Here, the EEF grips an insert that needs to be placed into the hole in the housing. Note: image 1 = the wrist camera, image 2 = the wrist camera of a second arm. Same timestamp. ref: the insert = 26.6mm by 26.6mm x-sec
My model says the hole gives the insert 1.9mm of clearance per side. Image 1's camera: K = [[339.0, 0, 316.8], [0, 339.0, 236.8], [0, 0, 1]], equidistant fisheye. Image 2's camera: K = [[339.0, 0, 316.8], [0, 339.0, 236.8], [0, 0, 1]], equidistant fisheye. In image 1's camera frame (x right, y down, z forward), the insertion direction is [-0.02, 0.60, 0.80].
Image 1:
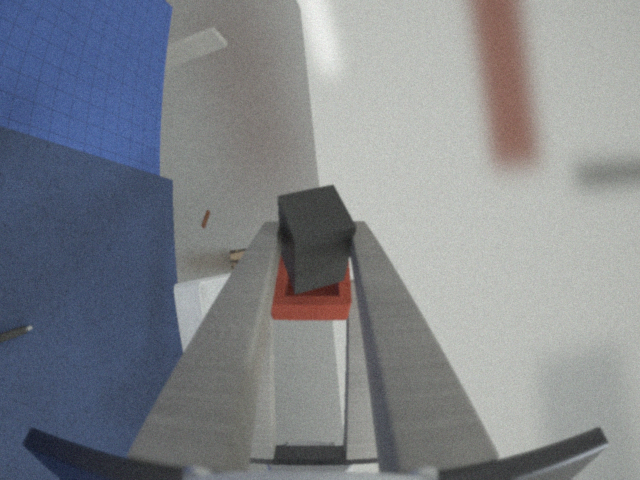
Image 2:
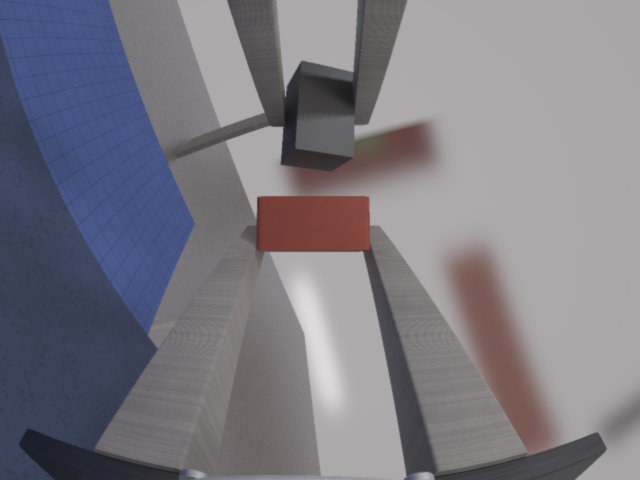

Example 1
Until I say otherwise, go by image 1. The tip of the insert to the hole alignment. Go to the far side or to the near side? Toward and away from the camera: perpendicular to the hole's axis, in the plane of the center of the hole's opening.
far side
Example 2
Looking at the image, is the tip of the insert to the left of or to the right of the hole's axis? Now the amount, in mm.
0 mm
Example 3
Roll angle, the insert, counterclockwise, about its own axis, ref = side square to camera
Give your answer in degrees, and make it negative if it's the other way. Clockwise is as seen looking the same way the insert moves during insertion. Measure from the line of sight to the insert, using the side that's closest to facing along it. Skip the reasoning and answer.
23
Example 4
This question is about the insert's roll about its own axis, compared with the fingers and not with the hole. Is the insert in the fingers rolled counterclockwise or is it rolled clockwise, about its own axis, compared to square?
counterclockwise
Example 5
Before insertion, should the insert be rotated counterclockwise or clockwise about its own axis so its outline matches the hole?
clockwise
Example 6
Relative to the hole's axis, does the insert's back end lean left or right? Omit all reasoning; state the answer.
right
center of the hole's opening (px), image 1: (311, 272)
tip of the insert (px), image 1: (311, 266)
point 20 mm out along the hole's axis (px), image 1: (311, 253)
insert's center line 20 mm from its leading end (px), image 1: (313, 244)
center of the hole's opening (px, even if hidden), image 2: (315, 203)
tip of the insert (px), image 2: (315, 161)
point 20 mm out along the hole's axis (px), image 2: (316, 163)
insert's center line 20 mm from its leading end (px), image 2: (317, 121)
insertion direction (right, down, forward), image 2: [0.00, 1.00, -0.06]
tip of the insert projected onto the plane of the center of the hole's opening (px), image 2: (315, 201)
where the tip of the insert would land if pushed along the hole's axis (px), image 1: (311, 283)
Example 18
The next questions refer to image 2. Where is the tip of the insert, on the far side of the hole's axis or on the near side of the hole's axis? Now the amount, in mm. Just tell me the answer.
7 mm to the near side
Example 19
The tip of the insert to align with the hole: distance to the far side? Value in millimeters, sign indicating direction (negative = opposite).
7
